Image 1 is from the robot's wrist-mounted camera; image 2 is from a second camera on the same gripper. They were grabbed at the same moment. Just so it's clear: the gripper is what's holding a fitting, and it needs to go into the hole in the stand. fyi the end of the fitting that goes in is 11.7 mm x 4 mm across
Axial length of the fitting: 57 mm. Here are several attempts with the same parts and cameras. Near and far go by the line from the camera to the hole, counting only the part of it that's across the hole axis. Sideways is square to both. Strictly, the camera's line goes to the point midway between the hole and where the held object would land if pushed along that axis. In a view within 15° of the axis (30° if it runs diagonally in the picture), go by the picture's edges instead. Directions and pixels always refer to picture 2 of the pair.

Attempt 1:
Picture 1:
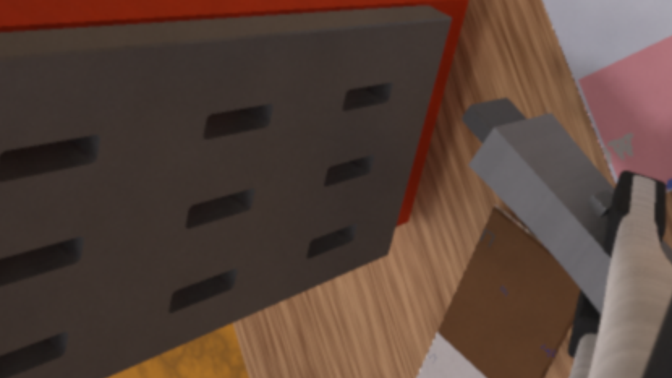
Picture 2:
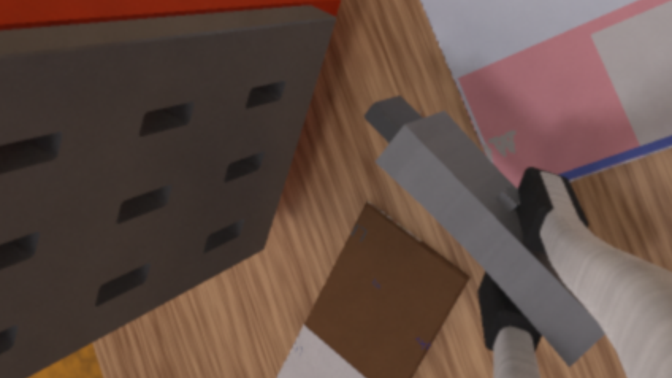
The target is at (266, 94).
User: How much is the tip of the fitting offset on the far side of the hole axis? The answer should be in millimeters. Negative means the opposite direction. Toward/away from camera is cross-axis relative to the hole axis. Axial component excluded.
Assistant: 6
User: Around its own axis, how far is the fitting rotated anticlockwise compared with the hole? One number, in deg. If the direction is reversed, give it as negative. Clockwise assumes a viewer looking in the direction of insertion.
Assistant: 0.0
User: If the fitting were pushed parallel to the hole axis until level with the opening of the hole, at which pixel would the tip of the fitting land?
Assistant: (298, 63)
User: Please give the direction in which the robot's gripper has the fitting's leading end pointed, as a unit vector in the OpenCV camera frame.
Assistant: [-0.68, -0.65, 0.33]
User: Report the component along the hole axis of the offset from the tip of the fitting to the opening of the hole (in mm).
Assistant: 21

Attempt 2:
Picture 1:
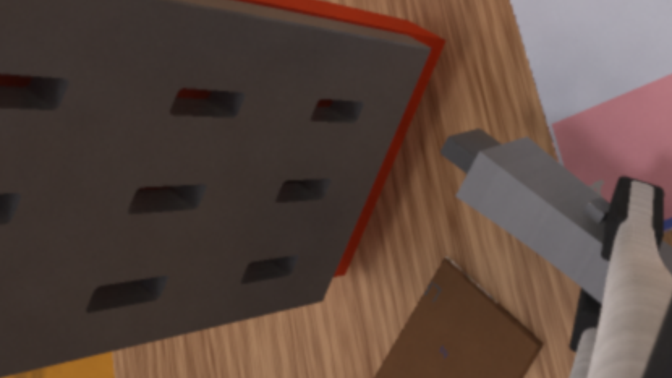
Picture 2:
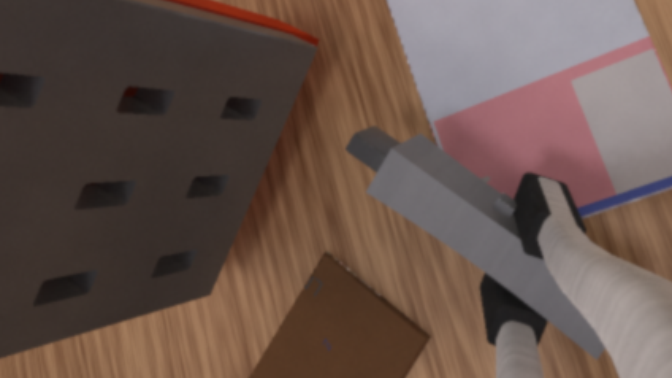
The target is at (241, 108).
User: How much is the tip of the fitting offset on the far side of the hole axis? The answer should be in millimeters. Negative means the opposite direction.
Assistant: 10
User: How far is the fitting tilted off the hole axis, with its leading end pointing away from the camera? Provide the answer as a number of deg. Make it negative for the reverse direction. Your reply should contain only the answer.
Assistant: -8.5
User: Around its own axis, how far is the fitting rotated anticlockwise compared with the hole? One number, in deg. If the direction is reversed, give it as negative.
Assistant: 7.2
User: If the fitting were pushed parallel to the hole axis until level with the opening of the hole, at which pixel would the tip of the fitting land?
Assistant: (277, 93)
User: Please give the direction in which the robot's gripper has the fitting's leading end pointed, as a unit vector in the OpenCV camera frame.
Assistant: [-0.81, -0.52, 0.28]
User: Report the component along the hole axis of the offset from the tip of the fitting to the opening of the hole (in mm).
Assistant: 21
